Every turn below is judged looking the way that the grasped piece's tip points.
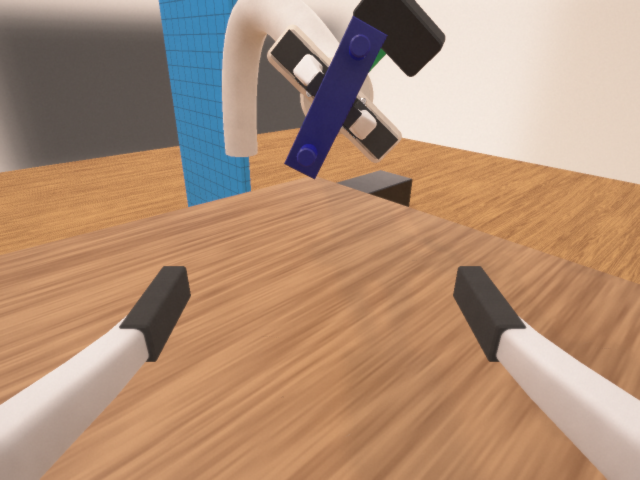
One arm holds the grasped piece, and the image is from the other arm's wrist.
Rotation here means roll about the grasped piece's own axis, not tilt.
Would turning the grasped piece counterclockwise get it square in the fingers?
yes
